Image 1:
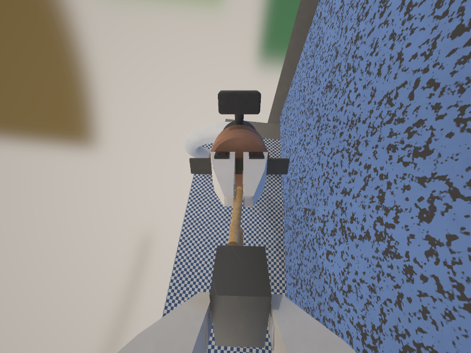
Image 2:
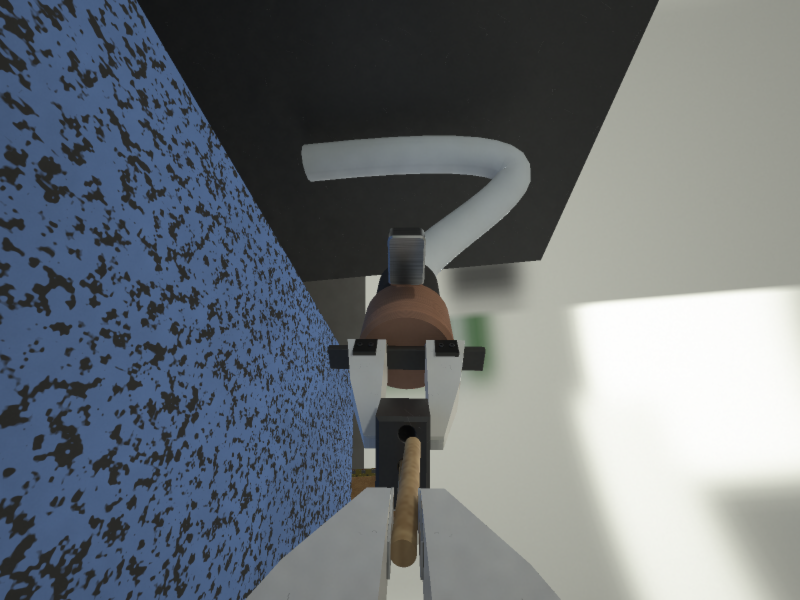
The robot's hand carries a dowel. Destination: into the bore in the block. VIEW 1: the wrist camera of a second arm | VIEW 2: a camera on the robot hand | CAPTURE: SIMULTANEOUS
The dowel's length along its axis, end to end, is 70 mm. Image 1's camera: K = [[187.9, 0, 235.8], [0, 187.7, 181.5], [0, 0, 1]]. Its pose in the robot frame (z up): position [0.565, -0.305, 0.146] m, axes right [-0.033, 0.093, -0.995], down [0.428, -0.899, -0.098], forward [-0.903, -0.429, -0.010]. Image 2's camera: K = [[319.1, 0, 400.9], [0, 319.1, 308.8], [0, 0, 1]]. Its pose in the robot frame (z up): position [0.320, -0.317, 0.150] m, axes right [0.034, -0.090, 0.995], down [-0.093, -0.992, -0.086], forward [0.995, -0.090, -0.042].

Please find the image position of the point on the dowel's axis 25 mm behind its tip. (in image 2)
(410, 470)
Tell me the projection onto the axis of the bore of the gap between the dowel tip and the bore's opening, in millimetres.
7.8
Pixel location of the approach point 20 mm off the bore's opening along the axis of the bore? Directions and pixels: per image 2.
(406, 453)
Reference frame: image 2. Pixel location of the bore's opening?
(406, 434)
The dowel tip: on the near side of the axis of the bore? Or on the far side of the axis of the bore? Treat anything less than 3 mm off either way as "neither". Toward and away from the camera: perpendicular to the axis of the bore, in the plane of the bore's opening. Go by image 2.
neither
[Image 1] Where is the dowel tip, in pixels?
(233, 245)
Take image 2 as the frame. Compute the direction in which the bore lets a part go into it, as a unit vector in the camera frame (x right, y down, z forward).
[0.03, -0.04, 1.00]
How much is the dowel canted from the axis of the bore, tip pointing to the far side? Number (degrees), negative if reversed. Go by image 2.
2
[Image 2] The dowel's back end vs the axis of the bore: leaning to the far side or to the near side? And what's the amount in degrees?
2° to the near side
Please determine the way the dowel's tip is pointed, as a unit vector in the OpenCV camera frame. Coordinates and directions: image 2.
[0.08, -0.01, 1.00]
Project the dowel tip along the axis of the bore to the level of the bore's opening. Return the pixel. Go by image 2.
(412, 437)
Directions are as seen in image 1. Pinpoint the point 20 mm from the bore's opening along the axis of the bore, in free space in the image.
(238, 230)
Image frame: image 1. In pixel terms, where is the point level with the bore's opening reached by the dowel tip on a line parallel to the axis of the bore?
(232, 254)
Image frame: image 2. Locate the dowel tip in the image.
(412, 444)
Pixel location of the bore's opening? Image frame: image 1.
(237, 253)
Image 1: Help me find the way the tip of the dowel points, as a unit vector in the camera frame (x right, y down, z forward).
[-0.07, 0.50, -0.86]
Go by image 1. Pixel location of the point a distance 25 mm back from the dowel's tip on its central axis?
(236, 220)
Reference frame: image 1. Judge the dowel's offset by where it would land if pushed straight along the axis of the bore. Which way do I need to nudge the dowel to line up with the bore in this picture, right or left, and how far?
Right, 3.0 mm
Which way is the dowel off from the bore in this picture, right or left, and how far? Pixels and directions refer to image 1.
Left, 3.0 mm
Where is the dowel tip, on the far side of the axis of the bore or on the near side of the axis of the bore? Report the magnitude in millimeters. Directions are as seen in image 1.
1.8 mm to the far side
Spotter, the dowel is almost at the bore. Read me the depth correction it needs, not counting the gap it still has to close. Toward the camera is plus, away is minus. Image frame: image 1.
+1.8 mm
